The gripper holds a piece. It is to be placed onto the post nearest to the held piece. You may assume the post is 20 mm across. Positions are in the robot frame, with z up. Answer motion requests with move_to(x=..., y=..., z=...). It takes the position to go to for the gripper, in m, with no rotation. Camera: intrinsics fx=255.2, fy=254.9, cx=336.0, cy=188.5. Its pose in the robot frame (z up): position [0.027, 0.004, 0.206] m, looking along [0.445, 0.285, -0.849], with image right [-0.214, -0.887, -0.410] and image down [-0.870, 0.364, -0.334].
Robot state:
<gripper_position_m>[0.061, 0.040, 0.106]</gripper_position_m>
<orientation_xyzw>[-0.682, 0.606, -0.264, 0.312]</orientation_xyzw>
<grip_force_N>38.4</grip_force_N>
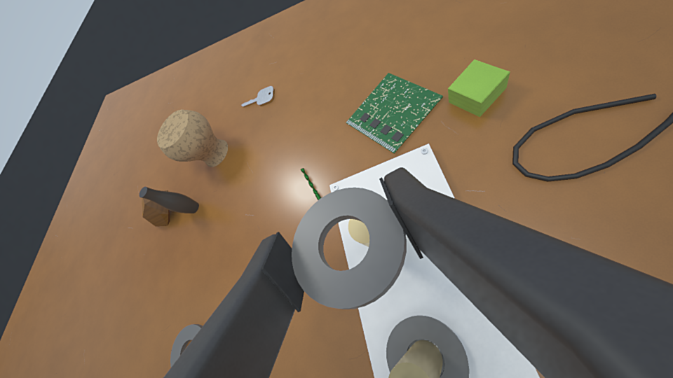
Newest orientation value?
[-0.682, 0.606, -0.264, 0.312]
